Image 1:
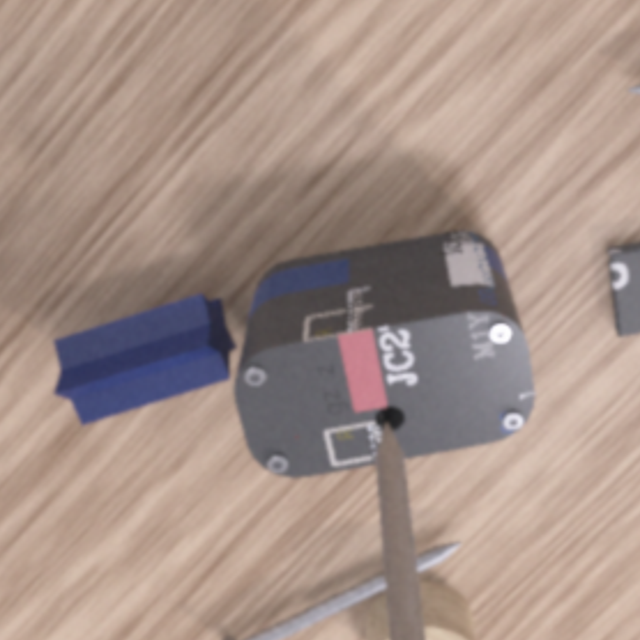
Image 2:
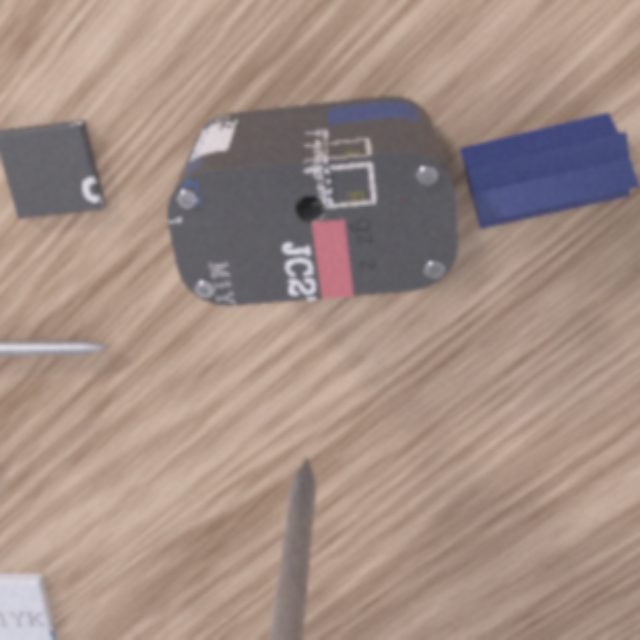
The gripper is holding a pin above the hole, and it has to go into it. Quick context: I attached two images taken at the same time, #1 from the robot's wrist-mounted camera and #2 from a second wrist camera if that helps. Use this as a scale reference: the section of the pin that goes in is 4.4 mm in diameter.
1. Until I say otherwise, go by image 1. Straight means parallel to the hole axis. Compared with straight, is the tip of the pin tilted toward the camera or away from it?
The tip is tilted 6° toward the camera.
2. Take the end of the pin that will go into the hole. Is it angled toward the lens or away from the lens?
Toward the lens
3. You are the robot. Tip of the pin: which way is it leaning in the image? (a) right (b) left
b
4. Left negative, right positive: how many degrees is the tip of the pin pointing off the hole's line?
-2°
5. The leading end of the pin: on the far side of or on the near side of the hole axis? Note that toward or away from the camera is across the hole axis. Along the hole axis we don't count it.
near side
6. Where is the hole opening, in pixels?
[390, 418]
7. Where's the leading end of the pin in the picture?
[386, 424]
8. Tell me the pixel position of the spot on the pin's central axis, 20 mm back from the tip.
[397, 531]
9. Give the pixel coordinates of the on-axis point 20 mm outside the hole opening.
[393, 486]
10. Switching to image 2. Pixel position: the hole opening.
[310, 209]
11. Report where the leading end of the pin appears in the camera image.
[306, 459]
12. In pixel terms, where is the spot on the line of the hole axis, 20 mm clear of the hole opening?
[307, 256]
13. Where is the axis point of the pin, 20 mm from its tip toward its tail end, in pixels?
[297, 540]
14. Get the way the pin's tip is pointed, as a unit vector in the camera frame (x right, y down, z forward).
[0.12, -0.26, 0.96]
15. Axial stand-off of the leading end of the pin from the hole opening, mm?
40 mm
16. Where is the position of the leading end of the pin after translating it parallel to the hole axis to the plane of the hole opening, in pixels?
[312, 329]
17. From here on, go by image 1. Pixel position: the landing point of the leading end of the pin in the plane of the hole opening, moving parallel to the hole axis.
[381, 294]
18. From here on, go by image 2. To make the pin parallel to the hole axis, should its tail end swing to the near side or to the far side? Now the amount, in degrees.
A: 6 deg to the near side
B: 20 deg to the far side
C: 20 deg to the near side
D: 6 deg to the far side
D
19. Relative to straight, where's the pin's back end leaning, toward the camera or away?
It's leaning toward the camera.
